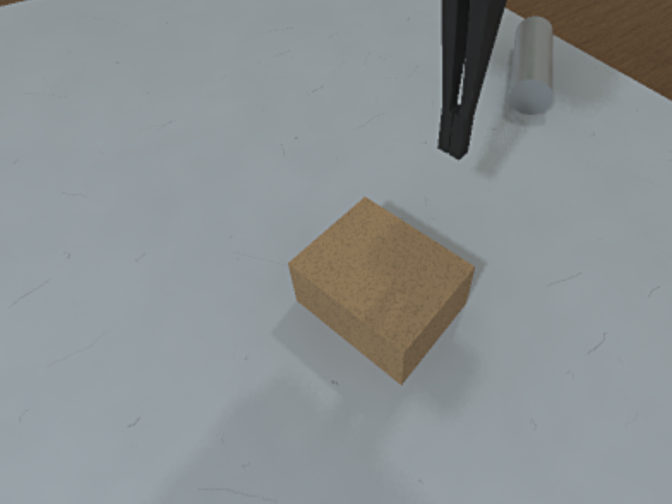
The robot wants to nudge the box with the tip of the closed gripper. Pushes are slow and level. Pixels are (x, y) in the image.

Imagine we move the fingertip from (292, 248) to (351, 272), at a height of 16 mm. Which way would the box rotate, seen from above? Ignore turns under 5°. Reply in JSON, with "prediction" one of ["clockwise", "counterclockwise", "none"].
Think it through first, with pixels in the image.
In the image, it goes mostly right.
The center of mass is at (382, 284).
The push's line passes through the center of mass.
Pushing right, through the center of mass, slides it with almost no turn.
Answer: {"prediction": "none"}
